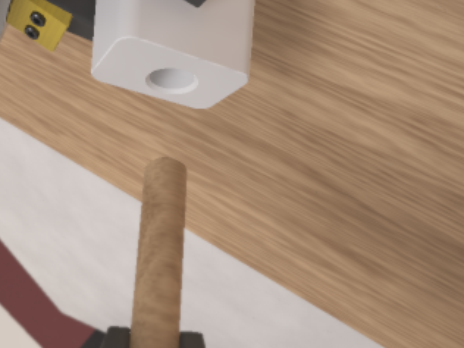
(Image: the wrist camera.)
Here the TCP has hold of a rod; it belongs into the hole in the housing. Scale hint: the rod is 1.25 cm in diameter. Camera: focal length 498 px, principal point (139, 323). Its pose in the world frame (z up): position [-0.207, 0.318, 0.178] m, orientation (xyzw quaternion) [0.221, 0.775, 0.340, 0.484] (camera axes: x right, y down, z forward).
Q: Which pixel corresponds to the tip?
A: (165, 168)
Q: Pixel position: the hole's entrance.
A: (171, 81)
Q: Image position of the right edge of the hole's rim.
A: (194, 83)
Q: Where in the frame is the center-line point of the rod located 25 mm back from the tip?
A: (160, 243)
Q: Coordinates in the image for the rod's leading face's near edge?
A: (166, 157)
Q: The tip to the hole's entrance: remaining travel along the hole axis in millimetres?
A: 28 mm
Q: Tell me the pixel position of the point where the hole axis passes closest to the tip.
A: (165, 173)
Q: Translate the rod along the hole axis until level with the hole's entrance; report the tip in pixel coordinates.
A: (172, 74)
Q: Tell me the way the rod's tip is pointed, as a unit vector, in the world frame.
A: [0.29, -0.46, -0.84]
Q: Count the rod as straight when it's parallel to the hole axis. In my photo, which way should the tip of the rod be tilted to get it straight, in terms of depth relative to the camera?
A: Toward the camera
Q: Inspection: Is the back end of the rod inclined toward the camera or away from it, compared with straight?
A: The back end is inclined 22° toward the camera.
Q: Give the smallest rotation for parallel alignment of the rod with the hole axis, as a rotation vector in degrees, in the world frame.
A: [-10, 15, -12]
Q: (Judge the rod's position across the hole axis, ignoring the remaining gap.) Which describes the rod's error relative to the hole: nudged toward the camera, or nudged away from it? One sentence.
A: It's nudged toward the camera.
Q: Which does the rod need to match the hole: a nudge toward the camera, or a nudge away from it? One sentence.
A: It needs a nudge away from the camera.
